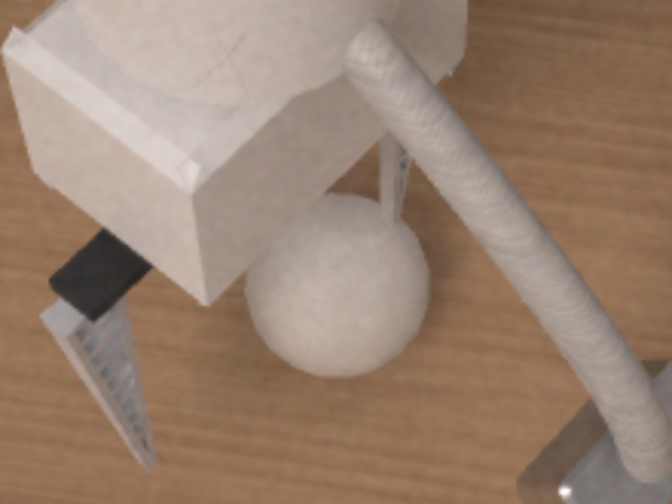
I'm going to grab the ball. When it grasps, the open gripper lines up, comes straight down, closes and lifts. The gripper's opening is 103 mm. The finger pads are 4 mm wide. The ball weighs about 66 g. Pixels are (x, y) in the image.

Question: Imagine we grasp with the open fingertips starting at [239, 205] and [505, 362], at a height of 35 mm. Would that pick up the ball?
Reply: Yes
